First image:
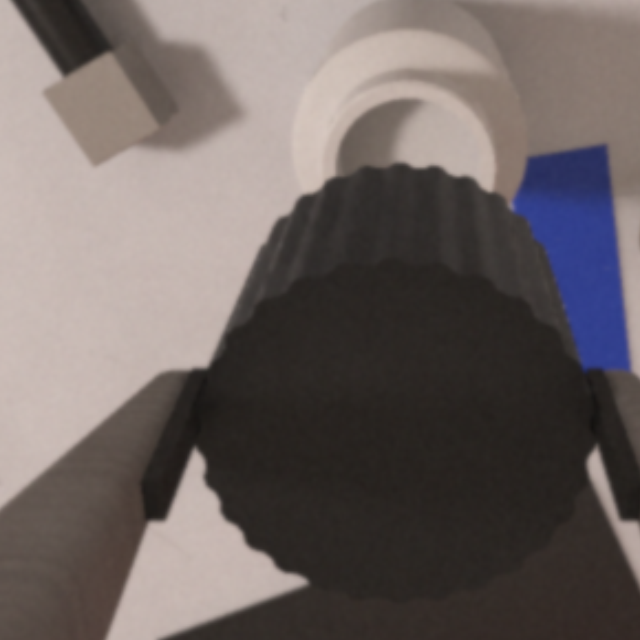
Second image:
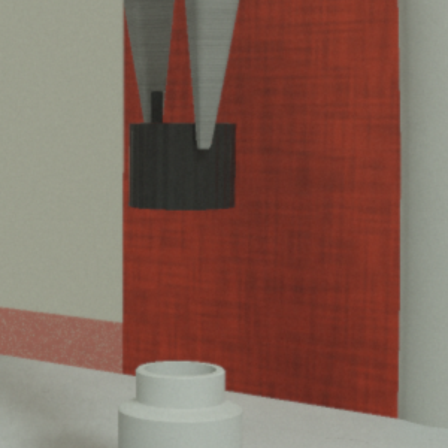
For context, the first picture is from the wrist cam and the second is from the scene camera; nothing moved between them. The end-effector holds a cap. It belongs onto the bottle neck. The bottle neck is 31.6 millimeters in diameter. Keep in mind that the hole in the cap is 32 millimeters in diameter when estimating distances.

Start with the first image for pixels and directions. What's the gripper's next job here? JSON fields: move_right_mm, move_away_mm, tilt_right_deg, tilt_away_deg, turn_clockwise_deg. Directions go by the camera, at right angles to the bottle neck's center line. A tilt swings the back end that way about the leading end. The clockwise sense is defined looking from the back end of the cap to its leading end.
{"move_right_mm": 0.0, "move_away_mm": 0.0, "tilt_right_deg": 0, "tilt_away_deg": 0, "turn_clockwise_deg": 0}
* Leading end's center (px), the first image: [402, 311]
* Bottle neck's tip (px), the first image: [408, 171]
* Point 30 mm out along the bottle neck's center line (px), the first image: [406, 230]
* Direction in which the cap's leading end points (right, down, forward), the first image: [0.01, -0.38, 0.93]
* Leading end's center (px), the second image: [181, 206]
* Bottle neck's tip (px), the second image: [180, 368]
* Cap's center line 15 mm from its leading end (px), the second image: [182, 163]
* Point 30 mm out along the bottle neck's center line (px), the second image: [181, 285]
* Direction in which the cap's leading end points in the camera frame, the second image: [0.00, 0.99, 0.12]
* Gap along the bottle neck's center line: 58.0 mm
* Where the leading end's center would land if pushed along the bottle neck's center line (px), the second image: [180, 368]
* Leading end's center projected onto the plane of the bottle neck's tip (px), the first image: [408, 171]
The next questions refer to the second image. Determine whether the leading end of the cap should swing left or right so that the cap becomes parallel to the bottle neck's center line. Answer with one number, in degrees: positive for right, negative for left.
0
